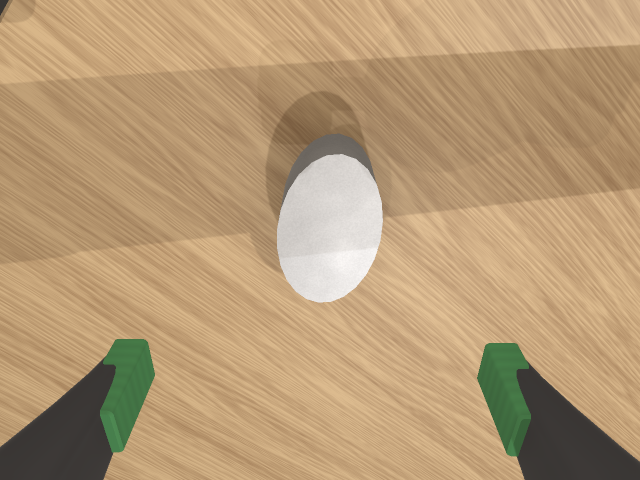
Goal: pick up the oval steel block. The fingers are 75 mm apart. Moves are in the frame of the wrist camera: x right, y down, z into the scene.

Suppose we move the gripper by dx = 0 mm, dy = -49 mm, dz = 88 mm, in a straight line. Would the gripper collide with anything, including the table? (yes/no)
no

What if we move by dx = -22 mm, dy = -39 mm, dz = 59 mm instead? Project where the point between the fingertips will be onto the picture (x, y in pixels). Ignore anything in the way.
(256, 205)
